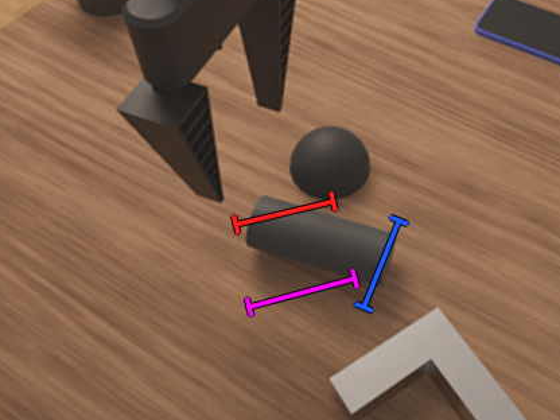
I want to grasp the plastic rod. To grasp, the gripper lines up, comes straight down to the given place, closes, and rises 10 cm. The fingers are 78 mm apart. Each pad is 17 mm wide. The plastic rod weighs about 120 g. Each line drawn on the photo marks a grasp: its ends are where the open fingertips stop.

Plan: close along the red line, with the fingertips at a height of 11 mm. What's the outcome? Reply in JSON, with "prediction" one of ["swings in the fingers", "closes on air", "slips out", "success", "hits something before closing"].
{"prediction": "slips out"}
